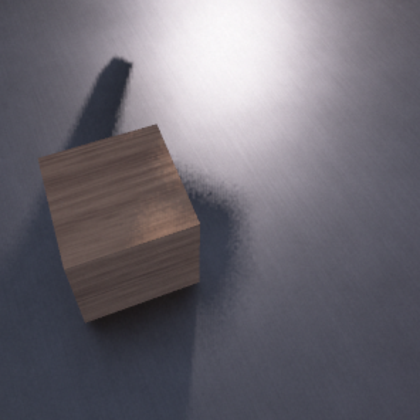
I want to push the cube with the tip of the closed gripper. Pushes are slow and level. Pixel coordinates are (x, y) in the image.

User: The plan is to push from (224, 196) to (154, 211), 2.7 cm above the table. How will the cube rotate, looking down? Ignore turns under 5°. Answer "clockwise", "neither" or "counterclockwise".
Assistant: neither
